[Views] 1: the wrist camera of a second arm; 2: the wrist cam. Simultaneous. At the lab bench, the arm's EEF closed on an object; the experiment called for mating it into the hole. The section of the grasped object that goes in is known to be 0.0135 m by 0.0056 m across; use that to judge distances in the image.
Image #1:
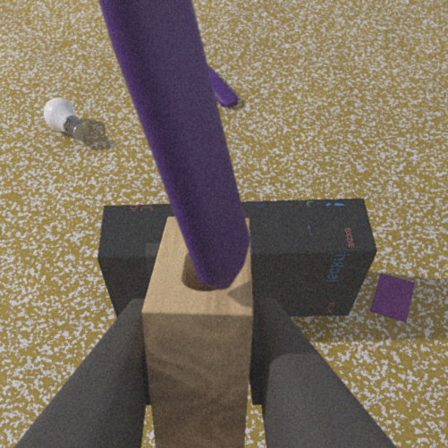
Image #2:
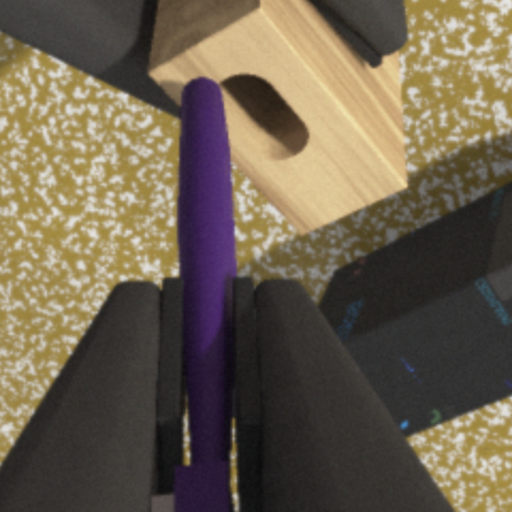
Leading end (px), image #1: (229, 274)
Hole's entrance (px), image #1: (207, 267)
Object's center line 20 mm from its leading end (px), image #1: (200, 177)
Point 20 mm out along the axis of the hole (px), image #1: (206, 165)
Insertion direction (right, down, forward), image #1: [0.02, 0.80, 0.59]
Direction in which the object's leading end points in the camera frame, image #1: [0.27, 0.65, 0.71]
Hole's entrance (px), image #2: (261, 118)
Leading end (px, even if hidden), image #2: (205, 112)
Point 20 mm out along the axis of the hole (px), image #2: (255, 218)
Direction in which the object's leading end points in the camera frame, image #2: [0.01, -0.53, 0.85]
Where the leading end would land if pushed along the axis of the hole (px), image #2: (207, 99)
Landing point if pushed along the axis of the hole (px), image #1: (229, 287)
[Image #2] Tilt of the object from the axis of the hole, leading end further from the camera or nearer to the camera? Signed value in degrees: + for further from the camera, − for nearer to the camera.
18
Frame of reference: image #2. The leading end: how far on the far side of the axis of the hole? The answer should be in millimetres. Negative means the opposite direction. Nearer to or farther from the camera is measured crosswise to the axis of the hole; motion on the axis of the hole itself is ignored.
-2.7
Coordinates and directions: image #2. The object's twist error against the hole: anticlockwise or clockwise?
The twist error is clockwise.
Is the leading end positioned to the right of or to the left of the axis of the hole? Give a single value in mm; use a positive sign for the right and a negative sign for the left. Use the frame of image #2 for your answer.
-7.8
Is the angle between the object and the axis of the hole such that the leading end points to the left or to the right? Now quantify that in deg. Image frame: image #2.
Left, 3°
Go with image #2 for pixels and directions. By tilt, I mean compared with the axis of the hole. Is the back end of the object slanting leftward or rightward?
It slants rightward.
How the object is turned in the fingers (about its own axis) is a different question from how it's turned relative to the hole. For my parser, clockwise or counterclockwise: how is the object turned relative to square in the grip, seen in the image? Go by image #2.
counterclockwise
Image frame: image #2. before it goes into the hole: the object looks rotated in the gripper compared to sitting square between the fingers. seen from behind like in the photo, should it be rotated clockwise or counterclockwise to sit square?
clockwise
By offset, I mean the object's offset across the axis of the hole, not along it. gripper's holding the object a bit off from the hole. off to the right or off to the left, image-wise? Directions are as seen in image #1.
to the right
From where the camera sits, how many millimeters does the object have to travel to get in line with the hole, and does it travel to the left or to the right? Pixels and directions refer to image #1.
4.2 mm, to the left
